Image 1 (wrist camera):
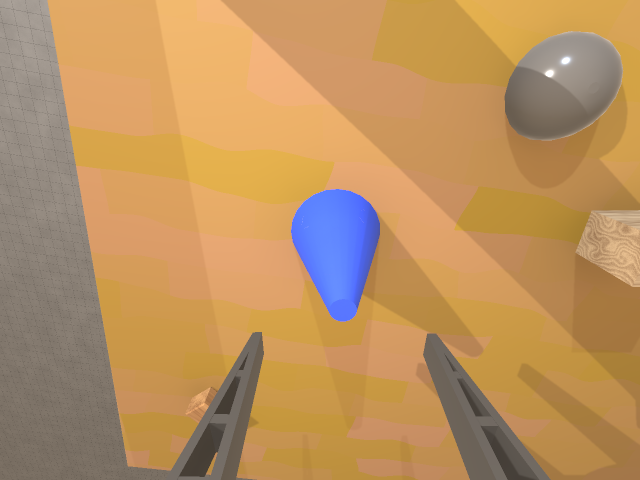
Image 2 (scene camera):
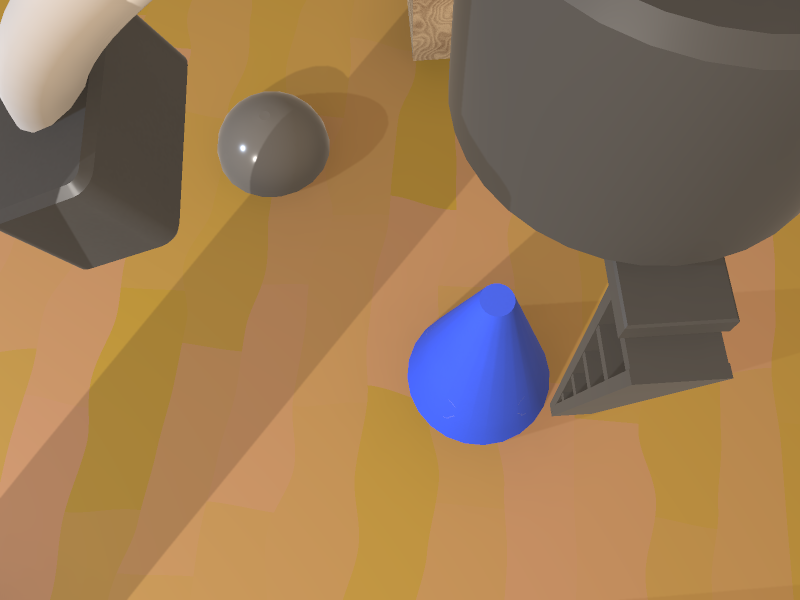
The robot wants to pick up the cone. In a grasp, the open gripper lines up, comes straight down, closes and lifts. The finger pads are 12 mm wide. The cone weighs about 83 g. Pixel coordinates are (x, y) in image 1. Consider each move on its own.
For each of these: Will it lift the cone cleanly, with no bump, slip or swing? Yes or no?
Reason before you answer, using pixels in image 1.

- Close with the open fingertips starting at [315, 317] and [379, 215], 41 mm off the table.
Way in: clear.
The fingers overlap it by 41 mm from their tips.
Width at the pads: 34 mm
Once gripped, the pads press on it about 15° from head-on.
Weight: about 83 g
Center of mass: [337, 249], 6 mm horizontally from the middle of where it's gripped
The pads can hold that.
Answer: Yes

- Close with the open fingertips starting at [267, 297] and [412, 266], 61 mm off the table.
Way in: clear.
The fingers overlap it by 22 mm from their tips.
Width at the pads: 24 mm
Once gripped, the pads press on it about 15° from head-on.
Weight: about 83 g
Center of mass: [337, 249], 0 mm horizontally from the middle of where it's gripped
The pads can hold that.
Answer: Yes

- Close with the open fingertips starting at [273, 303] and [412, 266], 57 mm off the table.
Way in: clear.
The fingers overlap it by 25 mm from their tips.
Width at the pads: 25 mm
Once gripped, the pads press on it about 15° from head-on.
Weight: about 83 g
Center of mass: [337, 249], 4 mm horizontally from the middle of where it's gripped
The pads can hold that.
Answer: Yes
